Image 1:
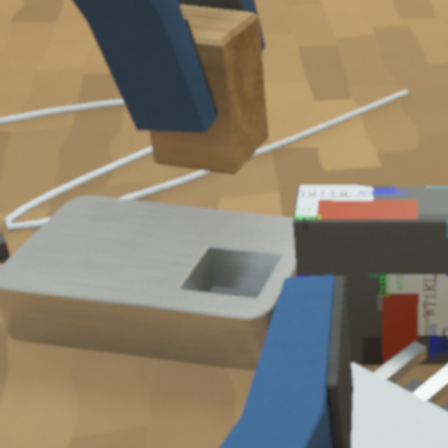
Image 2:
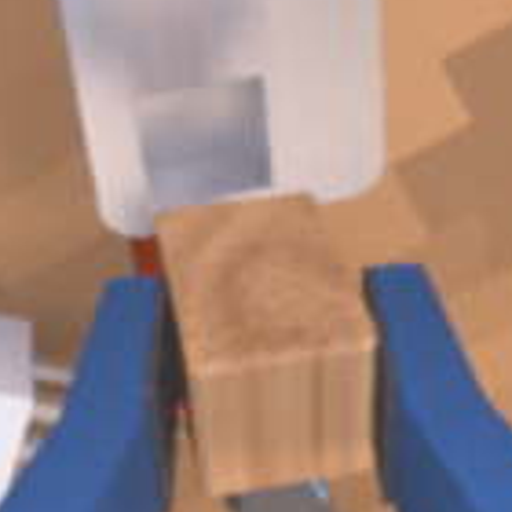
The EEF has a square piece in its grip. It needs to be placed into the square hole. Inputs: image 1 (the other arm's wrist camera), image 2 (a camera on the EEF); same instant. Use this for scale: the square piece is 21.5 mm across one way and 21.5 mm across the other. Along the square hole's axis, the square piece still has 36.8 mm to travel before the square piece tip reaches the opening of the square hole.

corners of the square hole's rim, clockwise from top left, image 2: (133, 99), (261, 77), (271, 187), (152, 209)
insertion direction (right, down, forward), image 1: [-0.04, 0.82, 0.57]
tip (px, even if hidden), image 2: (235, 261)
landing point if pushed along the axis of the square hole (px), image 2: (197, 142)
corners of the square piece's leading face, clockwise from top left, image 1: (160, 164), (194, 132), (263, 142), (234, 175)
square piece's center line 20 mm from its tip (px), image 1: (204, 78)
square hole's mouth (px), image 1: (231, 271)
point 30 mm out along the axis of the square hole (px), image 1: (220, 175)
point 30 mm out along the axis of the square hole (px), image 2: (235, 238)
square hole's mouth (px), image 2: (204, 144)
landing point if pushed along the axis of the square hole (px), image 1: (227, 273)

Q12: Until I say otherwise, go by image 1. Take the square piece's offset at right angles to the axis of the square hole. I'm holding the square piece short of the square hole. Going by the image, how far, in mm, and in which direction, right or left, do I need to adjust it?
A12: 1.0 mm, right

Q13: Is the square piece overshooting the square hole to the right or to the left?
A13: left
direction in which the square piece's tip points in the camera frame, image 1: [-0.04, 0.82, 0.57]
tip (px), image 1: (213, 153)

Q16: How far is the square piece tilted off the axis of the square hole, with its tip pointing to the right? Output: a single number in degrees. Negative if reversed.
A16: 0.0

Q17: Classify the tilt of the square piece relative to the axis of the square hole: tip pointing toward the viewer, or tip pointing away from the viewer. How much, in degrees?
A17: 0.0°

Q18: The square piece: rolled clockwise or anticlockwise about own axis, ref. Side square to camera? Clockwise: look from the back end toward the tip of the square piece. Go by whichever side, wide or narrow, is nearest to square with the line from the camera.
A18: clockwise

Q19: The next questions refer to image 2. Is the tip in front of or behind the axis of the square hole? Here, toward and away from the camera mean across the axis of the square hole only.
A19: in front

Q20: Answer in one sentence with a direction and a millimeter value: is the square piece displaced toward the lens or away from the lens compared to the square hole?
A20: It is displaced 0.8 mm toward the lens.

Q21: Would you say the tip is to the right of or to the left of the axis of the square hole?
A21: left
